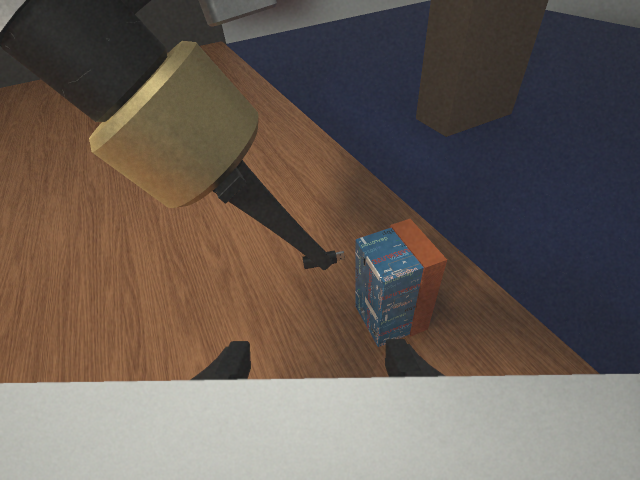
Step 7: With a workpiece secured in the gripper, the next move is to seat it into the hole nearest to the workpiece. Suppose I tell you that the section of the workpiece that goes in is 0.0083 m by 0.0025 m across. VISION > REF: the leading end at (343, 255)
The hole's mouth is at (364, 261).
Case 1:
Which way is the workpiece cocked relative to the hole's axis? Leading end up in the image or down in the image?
Down
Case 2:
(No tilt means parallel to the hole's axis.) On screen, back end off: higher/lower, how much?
Higher, 8°
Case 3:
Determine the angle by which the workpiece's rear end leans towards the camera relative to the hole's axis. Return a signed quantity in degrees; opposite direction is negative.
-6
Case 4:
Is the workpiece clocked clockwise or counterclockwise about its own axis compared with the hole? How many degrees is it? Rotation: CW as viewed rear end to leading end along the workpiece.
Unclear from this view: probably between 25° clockwise and 23° counterclockwise. A closer look or another angle would help.
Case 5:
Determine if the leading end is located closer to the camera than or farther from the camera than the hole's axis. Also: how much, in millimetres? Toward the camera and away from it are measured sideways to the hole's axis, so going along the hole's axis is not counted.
Hard to tell from this view: probably between 5.0 mm farther and 17.0 mm farther. I'd look again from closer, or from another side.
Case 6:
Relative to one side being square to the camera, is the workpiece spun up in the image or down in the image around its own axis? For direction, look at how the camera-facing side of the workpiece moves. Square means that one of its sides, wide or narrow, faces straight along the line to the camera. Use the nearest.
Down
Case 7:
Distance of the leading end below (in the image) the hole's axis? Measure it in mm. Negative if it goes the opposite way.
-10.6
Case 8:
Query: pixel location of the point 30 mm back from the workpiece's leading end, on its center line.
(309, 261)
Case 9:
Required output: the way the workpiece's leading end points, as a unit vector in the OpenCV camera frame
[0.98, -0.19, 0.09]
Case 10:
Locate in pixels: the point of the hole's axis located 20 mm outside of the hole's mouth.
(342, 269)
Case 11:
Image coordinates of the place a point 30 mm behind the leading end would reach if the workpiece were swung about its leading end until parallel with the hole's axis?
(310, 266)
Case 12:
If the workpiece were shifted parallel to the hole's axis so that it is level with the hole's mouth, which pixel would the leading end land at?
(357, 250)
